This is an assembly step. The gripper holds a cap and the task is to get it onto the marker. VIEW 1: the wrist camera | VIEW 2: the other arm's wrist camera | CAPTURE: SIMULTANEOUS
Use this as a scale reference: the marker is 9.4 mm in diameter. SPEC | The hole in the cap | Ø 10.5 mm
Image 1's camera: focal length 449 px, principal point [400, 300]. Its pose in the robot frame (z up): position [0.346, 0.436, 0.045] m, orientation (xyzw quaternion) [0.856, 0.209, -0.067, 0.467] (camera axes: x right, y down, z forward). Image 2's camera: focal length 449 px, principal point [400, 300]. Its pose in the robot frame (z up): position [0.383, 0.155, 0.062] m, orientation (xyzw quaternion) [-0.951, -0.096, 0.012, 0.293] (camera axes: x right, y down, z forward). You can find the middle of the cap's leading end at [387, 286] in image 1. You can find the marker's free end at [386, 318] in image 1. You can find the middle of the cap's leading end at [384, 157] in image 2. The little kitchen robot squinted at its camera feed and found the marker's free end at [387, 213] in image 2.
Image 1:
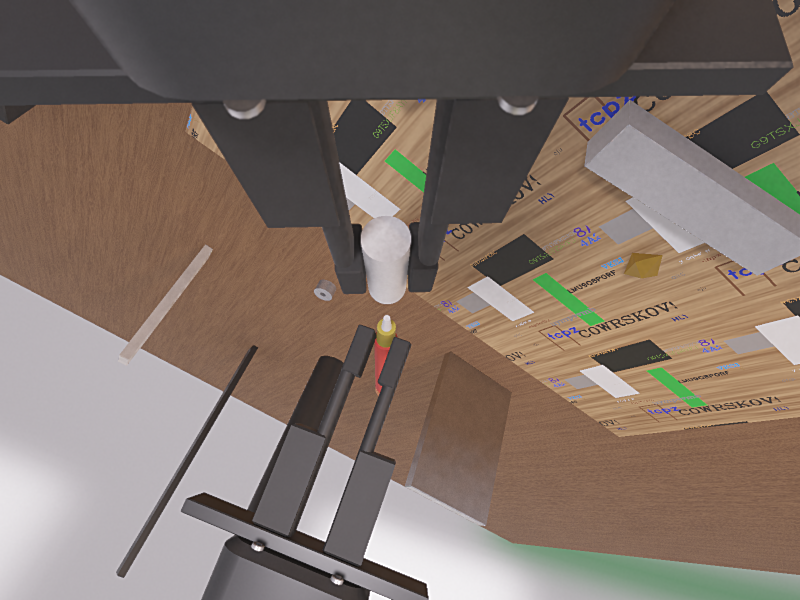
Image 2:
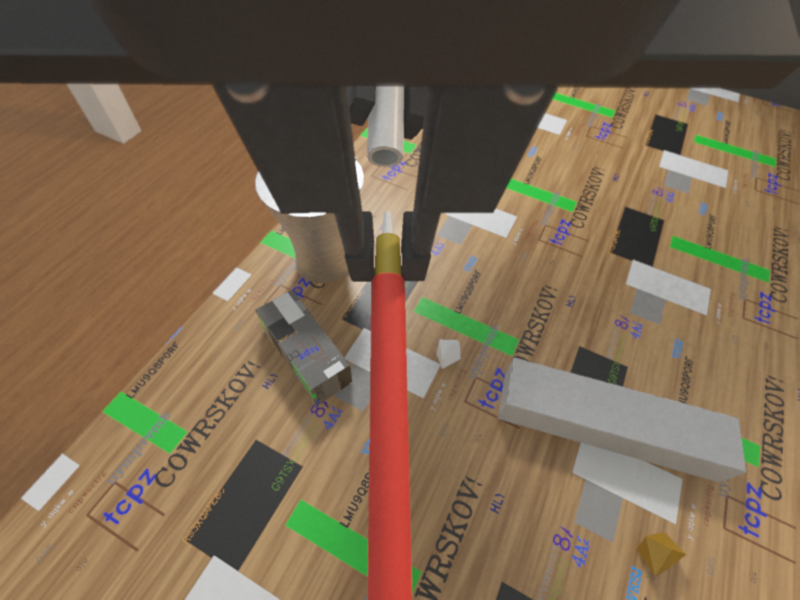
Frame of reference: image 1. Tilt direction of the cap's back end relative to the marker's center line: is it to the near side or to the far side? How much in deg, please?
near side, 8°
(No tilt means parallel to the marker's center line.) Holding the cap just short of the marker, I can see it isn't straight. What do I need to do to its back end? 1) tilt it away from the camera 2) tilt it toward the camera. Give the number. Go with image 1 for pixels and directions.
1
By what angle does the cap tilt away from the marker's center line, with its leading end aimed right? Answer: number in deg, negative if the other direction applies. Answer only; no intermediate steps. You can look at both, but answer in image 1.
1
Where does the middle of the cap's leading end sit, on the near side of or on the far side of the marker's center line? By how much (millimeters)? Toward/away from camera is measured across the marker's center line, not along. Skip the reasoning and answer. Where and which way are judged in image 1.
far side, 2.0 mm
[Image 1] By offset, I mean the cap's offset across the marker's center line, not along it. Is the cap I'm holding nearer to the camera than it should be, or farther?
It's farther than it should be.
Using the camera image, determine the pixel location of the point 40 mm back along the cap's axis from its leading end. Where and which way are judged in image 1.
[386, 244]
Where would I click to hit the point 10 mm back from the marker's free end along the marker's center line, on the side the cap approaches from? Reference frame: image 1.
[387, 309]
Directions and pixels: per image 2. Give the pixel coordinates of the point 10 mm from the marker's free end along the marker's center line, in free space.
[387, 191]
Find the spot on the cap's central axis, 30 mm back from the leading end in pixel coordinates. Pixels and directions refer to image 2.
[386, 93]
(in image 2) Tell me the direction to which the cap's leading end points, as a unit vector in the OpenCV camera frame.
[-0.01, 0.96, -0.27]
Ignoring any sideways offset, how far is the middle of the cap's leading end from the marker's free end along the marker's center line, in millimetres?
27.5 mm
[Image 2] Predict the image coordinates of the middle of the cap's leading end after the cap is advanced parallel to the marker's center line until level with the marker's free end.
[384, 216]
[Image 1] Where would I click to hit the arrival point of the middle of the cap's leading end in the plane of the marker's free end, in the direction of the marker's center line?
[386, 313]
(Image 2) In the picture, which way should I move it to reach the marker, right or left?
right
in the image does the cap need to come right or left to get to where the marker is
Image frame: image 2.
right
